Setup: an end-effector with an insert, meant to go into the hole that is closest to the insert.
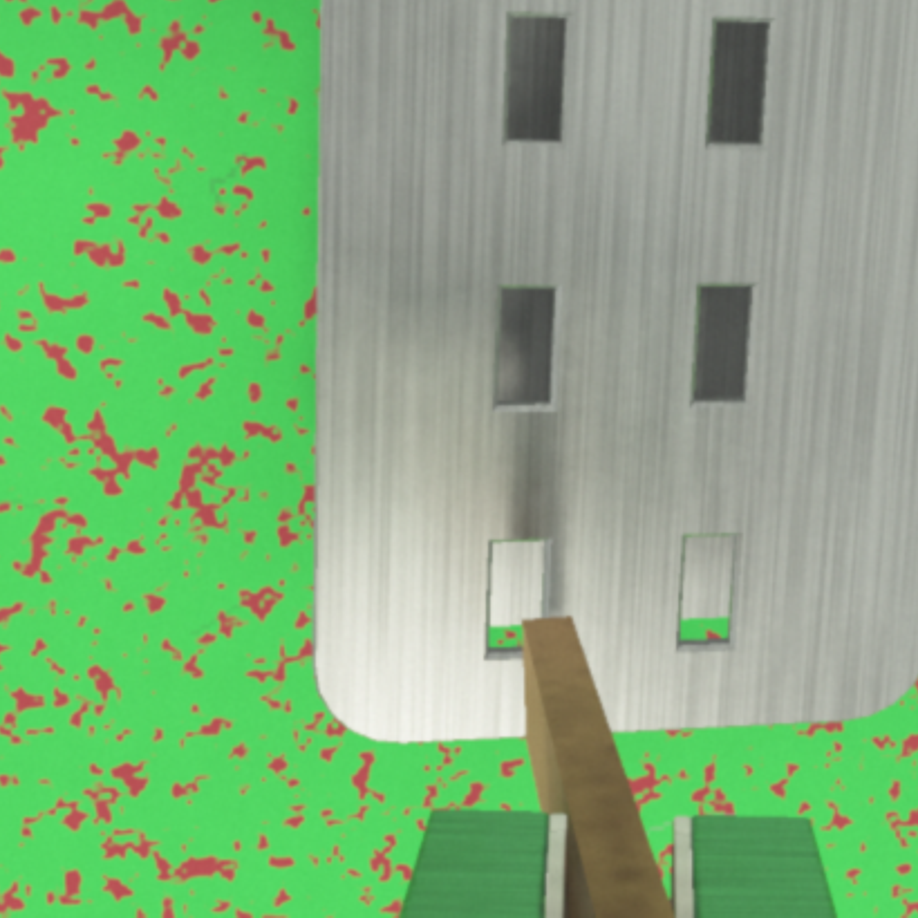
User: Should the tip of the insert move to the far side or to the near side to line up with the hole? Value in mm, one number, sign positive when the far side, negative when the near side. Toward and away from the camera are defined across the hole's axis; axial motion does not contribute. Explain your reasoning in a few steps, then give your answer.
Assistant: Tip at [548, 676], hole at [517, 599]
Gap along the axis ≈ 8.2 mm
Pushed straight in, it lands at [538, 635]
Its miss has a component of 39.5 px to the far side
Scale that way ≈ 8.81 px/mm
Offset = 39.5 / 8.81 = 4.5 mm
So: -4.5
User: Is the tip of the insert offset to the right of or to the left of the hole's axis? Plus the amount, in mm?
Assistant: 1.2 mm right
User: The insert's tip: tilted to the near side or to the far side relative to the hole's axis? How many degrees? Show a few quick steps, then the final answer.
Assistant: Tip at [548, 676]
30 mm back along its center line: [585, 815]
If it were straight, that would be at [597, 872]
The difference has a component of 55.3 px to the near side
At about 10.93 px/mm, that's 55.3 / 10.93 = 5.1 mm
Its back end leans asin(5.1 / 30) = 10° that way, so its tip points to the far side
So: 10 degrees to the far side
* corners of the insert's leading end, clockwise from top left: [522, 619], [571, 615], [575, 733], [525, 737]
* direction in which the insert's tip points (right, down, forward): [-0.12, -0.02, 0.99]
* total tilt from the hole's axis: 10 degrees
